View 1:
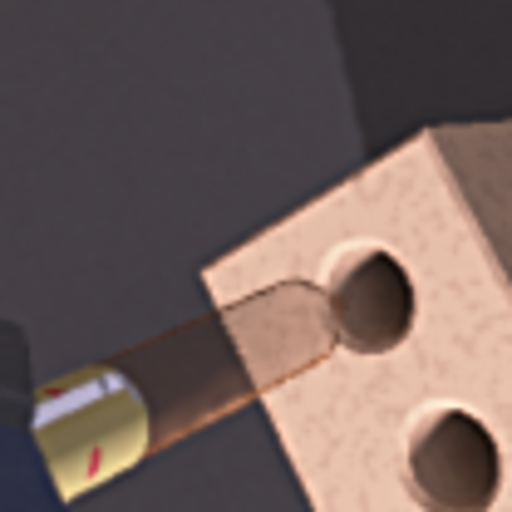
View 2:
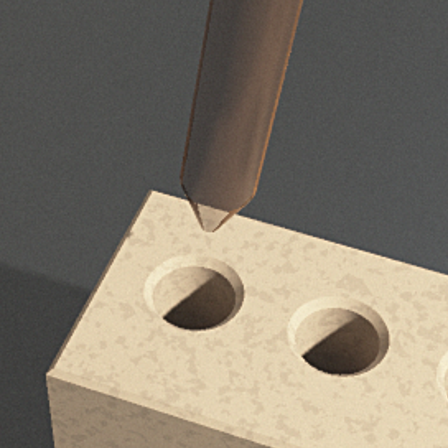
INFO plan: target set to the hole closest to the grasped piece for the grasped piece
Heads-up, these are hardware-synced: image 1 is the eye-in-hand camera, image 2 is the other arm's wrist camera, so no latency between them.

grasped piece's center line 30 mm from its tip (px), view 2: [247, 41]

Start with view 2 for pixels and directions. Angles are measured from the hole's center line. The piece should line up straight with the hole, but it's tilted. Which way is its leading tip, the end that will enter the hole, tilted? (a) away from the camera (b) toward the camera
a

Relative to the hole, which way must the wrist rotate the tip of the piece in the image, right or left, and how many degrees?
Right, 6 degrees

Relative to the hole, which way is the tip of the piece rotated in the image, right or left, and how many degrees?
Left, 6 degrees
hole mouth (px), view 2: [194, 292]
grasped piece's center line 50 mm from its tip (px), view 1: [67, 435]
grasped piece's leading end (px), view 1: [336, 304]
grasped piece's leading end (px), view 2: [209, 225]
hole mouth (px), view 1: [365, 296]
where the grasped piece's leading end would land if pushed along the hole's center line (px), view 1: [384, 294]
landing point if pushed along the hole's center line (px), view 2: [207, 281]

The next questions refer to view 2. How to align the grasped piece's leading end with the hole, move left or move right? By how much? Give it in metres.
left, 0.0016 m

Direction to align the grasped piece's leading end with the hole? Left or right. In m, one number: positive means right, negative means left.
-0.0016
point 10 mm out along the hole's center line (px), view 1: [319, 305]
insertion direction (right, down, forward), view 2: [-0.03, 0.62, 0.79]
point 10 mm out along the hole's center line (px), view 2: [195, 239]

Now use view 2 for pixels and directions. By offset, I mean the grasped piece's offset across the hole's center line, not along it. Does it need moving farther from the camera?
No.

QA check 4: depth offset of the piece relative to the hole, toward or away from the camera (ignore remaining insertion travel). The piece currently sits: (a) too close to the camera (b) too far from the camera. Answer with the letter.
b

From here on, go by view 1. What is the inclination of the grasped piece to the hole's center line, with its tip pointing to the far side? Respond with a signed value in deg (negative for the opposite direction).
+1

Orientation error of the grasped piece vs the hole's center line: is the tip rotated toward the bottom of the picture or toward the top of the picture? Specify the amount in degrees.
up, 7 degrees

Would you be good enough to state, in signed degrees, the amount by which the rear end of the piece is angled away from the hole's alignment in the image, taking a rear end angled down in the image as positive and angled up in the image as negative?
+7°
